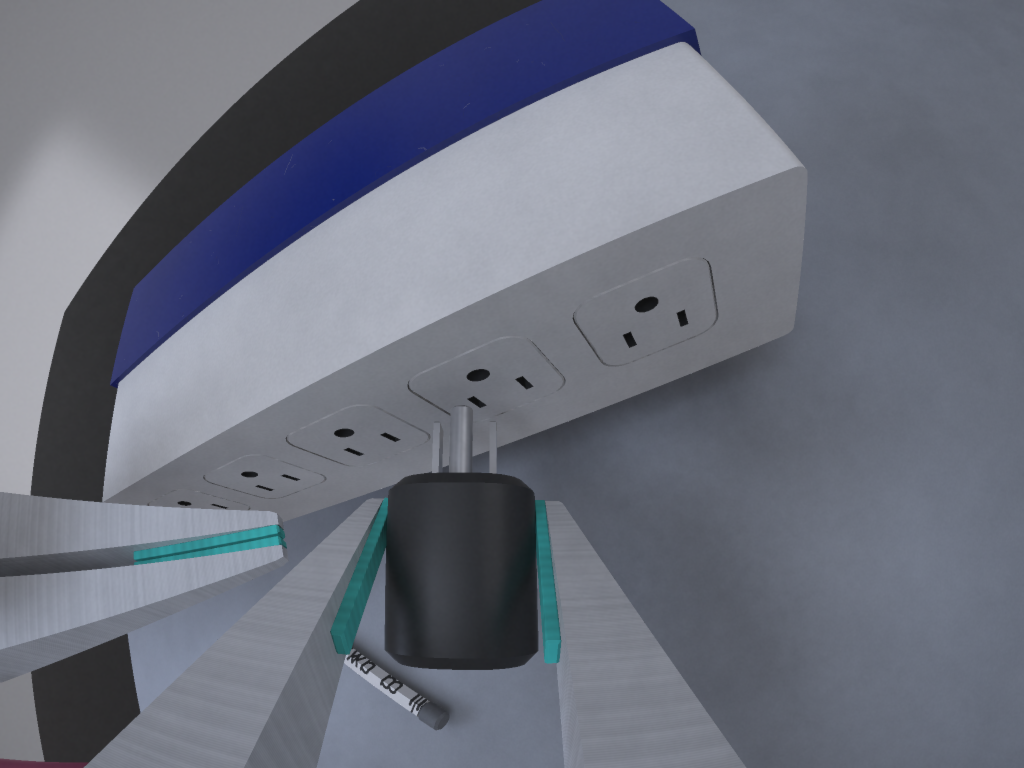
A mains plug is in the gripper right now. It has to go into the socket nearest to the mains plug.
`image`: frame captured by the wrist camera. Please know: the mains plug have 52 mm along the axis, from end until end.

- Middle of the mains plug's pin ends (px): [464, 417]
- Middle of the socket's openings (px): [490, 385]
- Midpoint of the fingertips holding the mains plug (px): [464, 509]
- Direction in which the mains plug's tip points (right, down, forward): [-0.02, -0.92, 0.40]
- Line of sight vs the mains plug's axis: 70 degrees
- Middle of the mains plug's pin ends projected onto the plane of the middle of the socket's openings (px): [459, 392]

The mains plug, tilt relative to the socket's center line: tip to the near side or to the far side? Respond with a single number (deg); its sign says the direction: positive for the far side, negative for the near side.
-5

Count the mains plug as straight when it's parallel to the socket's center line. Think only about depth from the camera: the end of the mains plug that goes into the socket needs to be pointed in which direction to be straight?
Away from the camera

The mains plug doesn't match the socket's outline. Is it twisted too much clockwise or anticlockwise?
clockwise

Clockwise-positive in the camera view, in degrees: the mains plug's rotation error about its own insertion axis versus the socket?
25°

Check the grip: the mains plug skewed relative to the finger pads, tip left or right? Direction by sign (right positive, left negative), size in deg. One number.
-1

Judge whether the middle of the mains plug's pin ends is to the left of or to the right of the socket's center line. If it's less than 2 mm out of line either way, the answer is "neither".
Left

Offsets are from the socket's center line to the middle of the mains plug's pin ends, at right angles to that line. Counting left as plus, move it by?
-7 mm

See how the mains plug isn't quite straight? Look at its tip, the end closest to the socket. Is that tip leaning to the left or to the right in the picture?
Right

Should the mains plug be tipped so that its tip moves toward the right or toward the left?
Its tip should move toward the left.
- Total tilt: 12 degrees
